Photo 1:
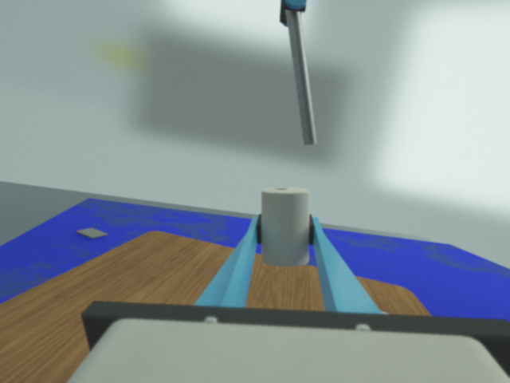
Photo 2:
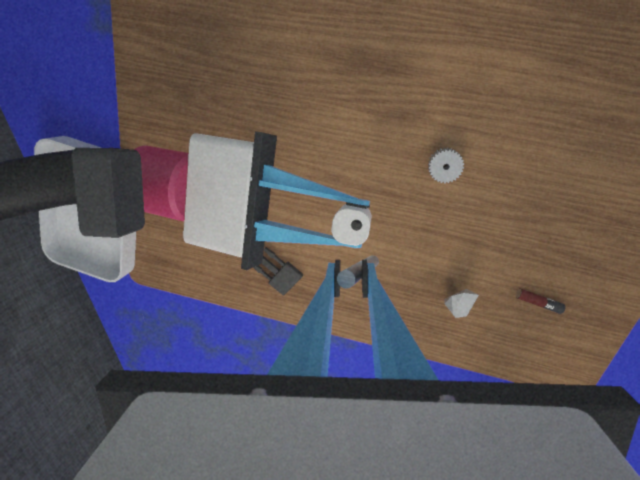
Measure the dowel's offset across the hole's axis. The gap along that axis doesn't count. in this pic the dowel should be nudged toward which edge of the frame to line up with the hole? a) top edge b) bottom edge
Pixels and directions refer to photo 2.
a

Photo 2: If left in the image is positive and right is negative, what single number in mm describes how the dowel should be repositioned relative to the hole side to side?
+11 mm

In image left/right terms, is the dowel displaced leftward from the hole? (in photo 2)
No

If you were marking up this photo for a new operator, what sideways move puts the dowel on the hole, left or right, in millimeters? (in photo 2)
Left, 11 mm

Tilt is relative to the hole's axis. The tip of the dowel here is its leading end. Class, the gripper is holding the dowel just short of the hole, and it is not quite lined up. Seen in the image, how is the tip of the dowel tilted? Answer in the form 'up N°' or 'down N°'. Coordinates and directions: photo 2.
down 10°

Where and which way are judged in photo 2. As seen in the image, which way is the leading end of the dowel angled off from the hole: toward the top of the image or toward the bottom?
bottom

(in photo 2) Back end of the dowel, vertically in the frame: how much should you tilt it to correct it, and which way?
10°, down

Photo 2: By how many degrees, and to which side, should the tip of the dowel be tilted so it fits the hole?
7° to the left

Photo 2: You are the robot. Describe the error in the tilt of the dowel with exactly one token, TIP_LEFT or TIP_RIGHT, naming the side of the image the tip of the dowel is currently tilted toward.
TIP_RIGHT
